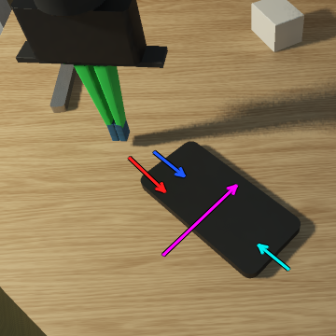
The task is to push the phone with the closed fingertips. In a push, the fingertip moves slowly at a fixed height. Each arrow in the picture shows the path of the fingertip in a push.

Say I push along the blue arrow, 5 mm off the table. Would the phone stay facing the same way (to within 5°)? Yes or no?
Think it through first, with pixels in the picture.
The push goes from (154, 152) to (183, 175).
In the picture, it goes mostly right.
The center of mass is at (217, 203).
The push's line passes through the center of mass.
Pushing right, through the center of mass, slides it with almost no turn.
Answer: Yes
